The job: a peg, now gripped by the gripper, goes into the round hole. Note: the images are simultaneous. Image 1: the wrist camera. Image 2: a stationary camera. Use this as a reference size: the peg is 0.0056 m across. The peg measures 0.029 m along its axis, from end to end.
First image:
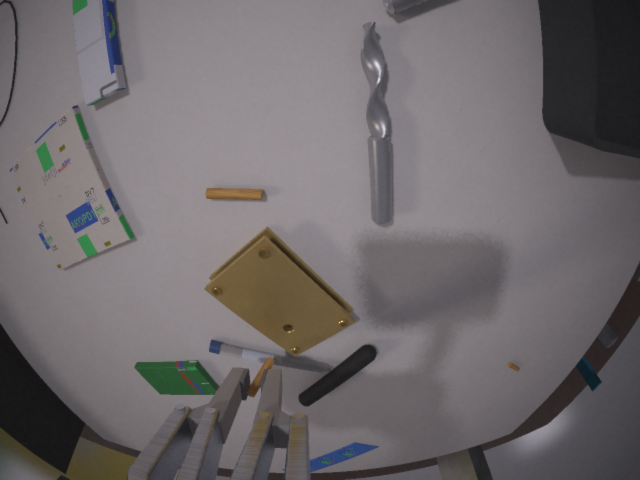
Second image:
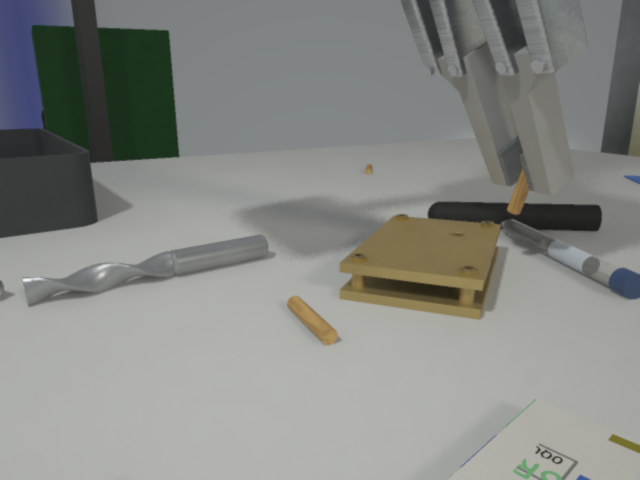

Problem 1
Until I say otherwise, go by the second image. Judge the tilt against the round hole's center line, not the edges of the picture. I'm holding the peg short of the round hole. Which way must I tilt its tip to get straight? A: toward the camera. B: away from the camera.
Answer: A
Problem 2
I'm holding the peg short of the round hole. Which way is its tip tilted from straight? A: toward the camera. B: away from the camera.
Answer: B
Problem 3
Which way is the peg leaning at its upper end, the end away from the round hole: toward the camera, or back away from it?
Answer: Toward the camera
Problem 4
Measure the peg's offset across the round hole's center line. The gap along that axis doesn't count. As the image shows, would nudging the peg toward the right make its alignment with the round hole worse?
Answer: Yes
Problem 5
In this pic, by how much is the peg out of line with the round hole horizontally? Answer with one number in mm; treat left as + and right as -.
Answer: -22.5 mm
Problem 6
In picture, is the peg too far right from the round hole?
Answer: Yes
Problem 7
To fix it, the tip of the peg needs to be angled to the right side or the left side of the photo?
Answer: It needs to be angled to the right side.
